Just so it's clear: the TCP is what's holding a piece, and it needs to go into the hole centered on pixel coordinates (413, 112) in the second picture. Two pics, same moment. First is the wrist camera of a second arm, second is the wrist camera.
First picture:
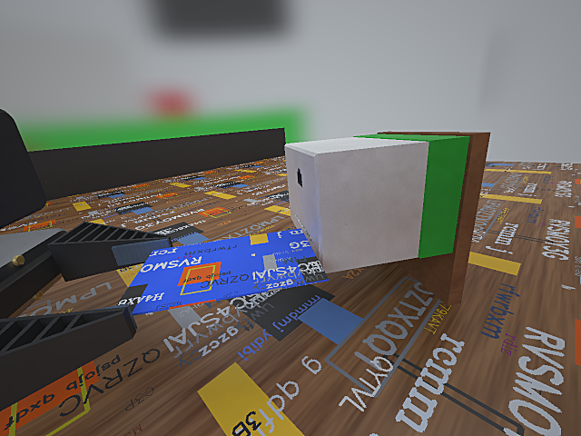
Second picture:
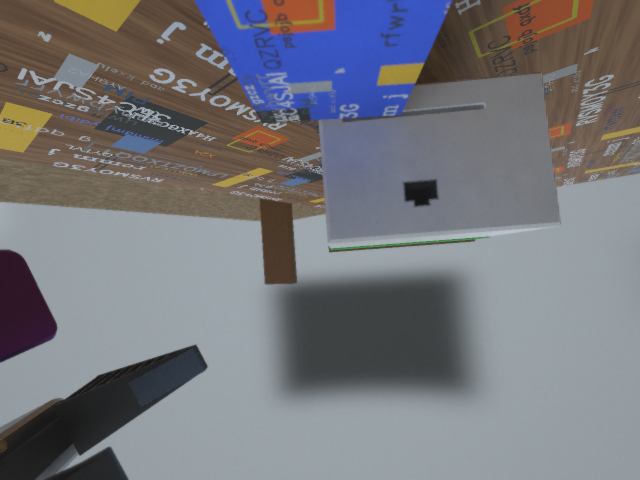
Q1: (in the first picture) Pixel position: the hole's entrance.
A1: (303, 227)
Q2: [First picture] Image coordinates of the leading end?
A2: (312, 249)
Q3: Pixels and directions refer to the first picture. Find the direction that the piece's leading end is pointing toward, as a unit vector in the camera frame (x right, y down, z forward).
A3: [0.98, -0.14, 0.14]
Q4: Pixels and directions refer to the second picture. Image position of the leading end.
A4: (330, 118)
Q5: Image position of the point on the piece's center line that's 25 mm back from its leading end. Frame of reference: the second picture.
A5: (329, 80)
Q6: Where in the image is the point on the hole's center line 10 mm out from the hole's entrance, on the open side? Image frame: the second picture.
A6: (420, 99)
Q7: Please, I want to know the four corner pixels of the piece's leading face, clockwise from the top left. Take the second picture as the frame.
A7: (265, 121), (397, 113), (397, 115), (265, 123)
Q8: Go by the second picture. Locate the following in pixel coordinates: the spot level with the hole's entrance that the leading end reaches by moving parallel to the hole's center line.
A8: (330, 121)
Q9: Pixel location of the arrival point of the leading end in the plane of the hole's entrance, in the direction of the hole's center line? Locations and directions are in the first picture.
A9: (317, 248)
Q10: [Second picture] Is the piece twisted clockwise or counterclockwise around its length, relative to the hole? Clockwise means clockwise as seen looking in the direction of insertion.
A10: clockwise
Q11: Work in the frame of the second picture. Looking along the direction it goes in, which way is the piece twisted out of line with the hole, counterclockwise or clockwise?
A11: It's twisted 2° clockwise out of line.
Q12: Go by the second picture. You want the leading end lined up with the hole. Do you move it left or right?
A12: right
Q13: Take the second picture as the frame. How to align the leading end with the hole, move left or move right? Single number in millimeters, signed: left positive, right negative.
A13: -30.6
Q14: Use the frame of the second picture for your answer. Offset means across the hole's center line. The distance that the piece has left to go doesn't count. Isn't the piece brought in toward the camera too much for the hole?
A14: Yes
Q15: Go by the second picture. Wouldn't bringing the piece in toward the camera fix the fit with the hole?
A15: No
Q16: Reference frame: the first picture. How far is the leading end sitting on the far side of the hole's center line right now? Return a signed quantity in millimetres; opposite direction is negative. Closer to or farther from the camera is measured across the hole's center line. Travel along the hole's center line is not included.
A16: -29.4
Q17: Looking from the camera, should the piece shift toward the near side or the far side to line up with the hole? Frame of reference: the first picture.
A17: Far side
